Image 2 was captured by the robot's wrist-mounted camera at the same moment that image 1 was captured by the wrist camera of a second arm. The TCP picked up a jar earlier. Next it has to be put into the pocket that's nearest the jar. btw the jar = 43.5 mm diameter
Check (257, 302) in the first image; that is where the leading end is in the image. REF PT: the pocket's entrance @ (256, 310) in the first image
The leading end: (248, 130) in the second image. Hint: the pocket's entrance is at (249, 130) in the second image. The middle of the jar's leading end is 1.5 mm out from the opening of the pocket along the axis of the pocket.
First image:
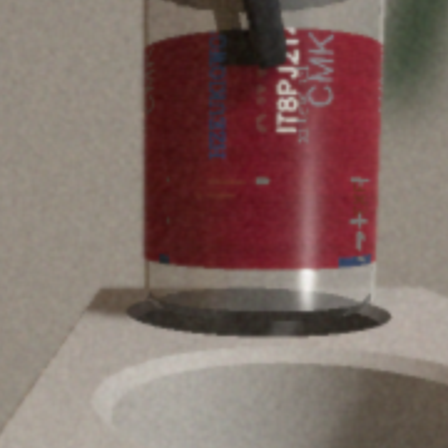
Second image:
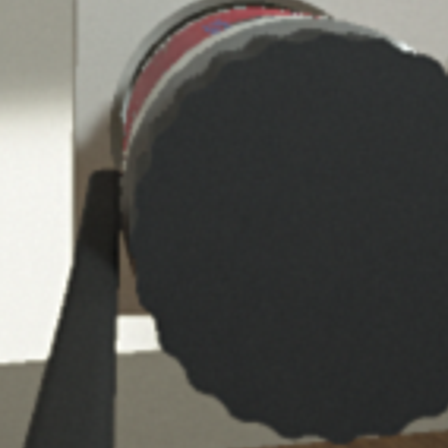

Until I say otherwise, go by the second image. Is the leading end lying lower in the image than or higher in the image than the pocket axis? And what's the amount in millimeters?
0 mm

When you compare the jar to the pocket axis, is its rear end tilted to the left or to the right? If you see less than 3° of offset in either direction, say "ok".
ok

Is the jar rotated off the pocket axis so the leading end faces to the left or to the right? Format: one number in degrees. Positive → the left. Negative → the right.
0

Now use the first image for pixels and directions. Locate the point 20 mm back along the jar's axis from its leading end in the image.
(258, 197)

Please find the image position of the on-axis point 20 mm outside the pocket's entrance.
(257, 205)

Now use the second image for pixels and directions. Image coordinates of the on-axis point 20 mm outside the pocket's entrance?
(266, 150)

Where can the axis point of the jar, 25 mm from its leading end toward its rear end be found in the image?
(269, 156)

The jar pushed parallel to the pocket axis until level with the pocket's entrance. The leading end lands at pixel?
(247, 129)

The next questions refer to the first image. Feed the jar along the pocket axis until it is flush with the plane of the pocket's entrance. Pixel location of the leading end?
(257, 309)

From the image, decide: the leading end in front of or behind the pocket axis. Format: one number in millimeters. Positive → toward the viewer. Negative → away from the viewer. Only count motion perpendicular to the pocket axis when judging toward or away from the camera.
-1
